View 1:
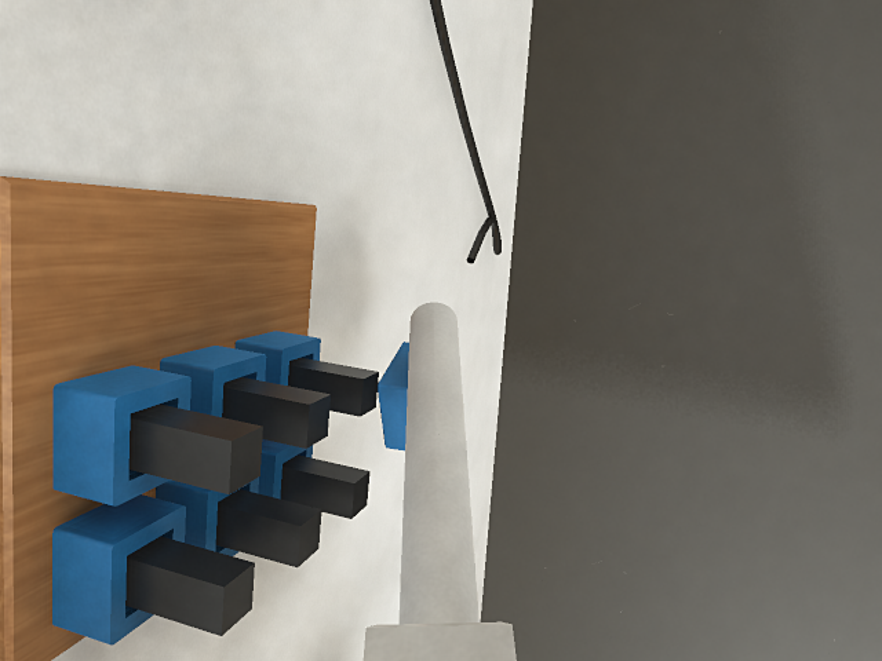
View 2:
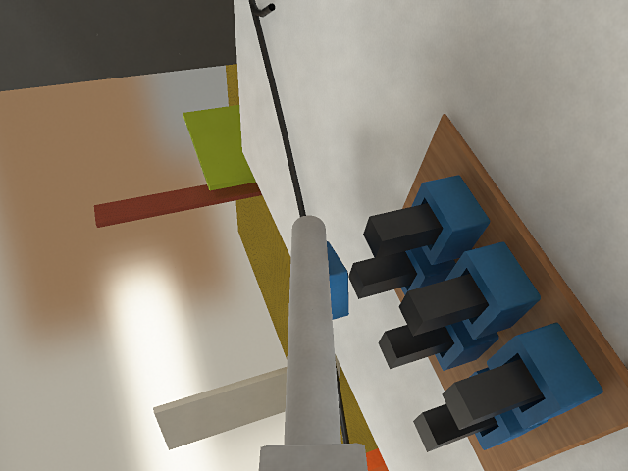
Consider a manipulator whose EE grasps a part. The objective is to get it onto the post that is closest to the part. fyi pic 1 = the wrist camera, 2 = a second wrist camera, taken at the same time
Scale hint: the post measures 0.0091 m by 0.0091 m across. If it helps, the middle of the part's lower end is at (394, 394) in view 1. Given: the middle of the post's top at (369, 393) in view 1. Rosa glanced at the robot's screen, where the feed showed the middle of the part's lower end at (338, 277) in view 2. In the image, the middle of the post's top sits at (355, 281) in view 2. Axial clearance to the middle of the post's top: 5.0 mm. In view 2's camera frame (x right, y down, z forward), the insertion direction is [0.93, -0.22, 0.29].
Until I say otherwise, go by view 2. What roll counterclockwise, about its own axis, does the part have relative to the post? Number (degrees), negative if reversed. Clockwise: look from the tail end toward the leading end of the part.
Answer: +23.5

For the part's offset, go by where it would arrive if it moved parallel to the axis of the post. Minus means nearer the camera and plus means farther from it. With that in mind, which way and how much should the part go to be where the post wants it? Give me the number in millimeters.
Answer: -1.5 mm

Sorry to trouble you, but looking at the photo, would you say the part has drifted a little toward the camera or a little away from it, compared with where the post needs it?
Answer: away

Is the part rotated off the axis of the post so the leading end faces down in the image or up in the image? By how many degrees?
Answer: 0.4 degrees down

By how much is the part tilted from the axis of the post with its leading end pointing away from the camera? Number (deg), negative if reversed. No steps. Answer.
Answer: -3.4

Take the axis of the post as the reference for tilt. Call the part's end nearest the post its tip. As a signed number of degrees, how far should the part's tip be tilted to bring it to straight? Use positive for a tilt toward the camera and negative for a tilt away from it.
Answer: -3.4°
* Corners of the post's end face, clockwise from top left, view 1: (363, 379), (379, 371), (375, 407), (360, 416)
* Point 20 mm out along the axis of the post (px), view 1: (450, 409)
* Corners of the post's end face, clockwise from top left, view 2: (353, 262), (363, 286), (358, 299), (348, 276)
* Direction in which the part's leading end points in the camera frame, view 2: [0.95, -0.22, 0.23]
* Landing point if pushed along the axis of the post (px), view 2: (352, 274)
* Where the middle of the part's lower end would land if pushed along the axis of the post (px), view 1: (375, 390)
